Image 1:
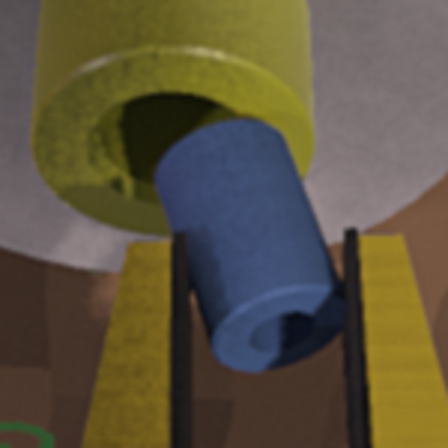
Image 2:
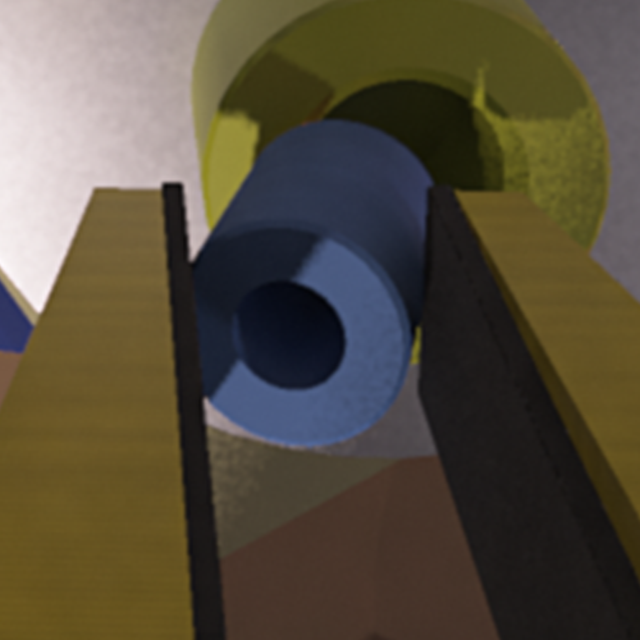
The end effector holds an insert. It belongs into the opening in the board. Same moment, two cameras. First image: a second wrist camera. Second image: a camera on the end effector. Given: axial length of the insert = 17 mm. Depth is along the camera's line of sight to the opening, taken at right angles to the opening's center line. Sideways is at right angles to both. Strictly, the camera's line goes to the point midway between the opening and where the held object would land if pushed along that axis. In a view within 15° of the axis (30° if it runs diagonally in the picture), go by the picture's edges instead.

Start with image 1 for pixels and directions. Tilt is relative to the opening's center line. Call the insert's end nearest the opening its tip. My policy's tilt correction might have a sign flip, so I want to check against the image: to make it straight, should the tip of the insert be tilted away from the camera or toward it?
The tip should be tilted away from the camera.
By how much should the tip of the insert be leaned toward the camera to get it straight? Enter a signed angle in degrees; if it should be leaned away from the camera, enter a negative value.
-4°
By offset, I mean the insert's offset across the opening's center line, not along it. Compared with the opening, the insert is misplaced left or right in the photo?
Right
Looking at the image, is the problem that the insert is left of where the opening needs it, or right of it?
It's right of it.
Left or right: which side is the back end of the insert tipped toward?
Right
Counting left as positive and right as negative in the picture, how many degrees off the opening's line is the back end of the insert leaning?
-16°
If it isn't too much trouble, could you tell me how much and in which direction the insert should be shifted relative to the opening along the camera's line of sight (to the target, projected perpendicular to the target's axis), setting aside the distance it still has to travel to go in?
1.1 mm away from the camera
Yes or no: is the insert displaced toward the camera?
Yes
